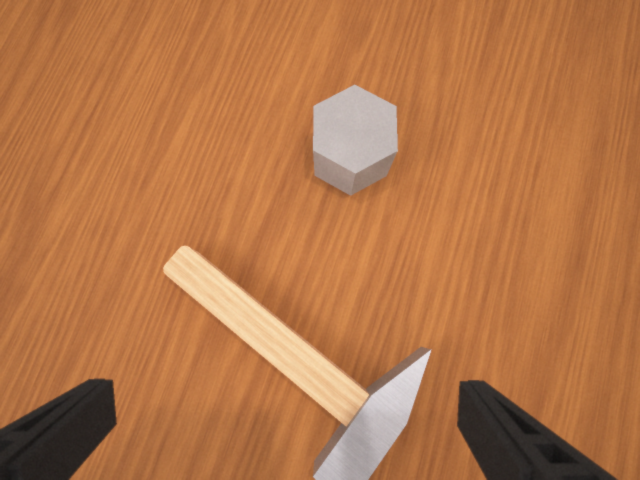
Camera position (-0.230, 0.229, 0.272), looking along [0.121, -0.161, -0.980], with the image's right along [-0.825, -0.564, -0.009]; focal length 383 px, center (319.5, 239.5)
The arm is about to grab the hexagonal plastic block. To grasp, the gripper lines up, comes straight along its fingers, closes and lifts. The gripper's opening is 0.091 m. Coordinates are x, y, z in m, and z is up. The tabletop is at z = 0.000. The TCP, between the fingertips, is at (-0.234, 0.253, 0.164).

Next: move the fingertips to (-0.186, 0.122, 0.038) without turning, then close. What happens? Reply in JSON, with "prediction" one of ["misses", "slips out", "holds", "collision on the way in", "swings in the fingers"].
{"prediction": "holds"}

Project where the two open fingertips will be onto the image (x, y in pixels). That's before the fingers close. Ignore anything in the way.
(290, 143) and (429, 143)
